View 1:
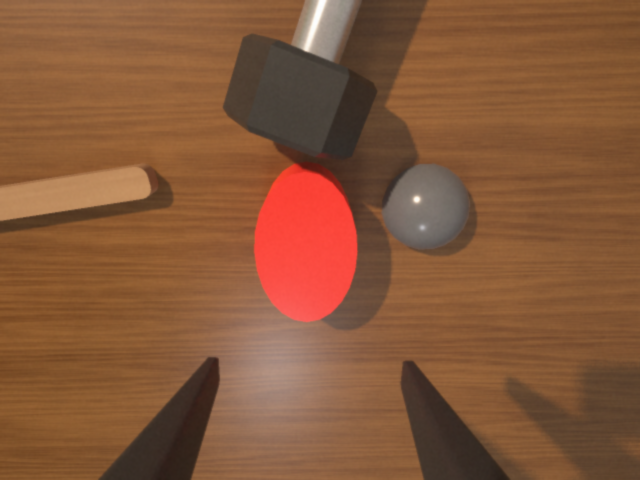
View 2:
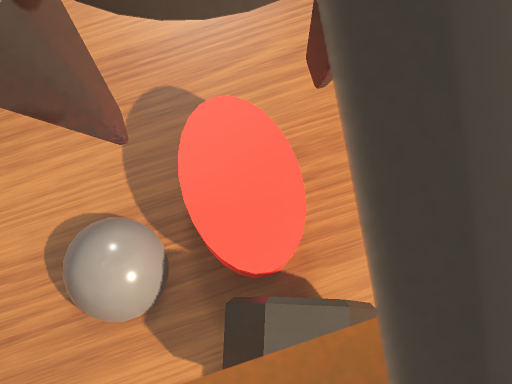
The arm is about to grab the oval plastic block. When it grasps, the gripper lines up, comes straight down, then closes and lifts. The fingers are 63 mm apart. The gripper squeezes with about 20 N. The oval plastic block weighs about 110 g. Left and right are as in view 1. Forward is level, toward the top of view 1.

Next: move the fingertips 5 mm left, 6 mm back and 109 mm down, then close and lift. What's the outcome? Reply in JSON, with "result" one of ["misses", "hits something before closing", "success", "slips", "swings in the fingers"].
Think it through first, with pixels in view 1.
Open fingertips: [250, 265] and [357, 267]
Their height above the table: 14 mm
Way in: clear.
The fingers overlap it by 19 mm from their tips.
Width at the pads: 52 mm
Once gripped, the pads press on it about 5° from head-on.
Weight: about 110 g
Center of mass: [306, 241], 17 mm horizontally from the middle of where it's gripped
The pads can hold that.
Answer: {"result": "success"}
